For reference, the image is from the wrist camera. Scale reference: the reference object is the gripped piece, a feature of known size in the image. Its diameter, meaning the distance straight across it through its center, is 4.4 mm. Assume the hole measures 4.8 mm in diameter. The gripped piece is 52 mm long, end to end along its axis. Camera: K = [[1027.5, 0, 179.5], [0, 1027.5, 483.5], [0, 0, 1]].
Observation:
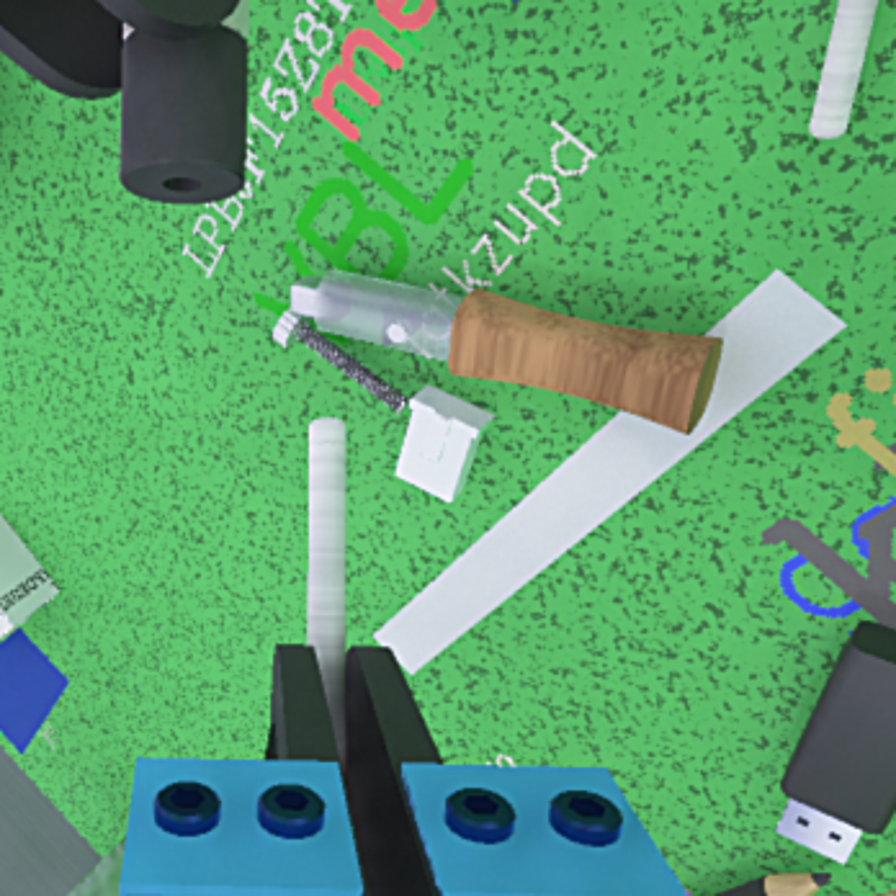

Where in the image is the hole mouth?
(182, 184)
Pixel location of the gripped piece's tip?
(327, 420)
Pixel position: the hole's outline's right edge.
(202, 184)
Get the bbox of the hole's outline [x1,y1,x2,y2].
[162, 177, 202, 191]
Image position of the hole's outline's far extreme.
(183, 191)
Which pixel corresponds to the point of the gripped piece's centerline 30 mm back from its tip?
(327, 677)
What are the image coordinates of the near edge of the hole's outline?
(181, 177)
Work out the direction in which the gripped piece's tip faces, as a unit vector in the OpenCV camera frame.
[0.02, -1.00, 0.10]
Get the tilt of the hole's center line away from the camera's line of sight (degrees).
70°
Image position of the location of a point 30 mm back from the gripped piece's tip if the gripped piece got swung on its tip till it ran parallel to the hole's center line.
(322, 675)
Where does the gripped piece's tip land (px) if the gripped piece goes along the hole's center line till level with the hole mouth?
(332, 191)
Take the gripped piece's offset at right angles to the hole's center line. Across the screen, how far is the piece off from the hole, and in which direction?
17.9 mm to the right
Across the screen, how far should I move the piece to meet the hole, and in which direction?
17.9 mm to the left
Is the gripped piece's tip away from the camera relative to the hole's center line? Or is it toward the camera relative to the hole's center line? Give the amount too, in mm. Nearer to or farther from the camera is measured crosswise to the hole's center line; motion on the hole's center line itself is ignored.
away, 2.1 mm
